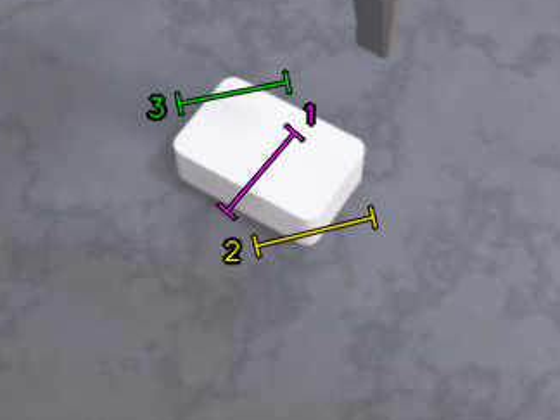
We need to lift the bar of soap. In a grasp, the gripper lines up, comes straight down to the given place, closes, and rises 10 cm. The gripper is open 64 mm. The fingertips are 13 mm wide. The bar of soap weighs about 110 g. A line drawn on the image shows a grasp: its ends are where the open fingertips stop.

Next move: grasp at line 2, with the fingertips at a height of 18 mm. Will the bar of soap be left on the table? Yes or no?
Yes
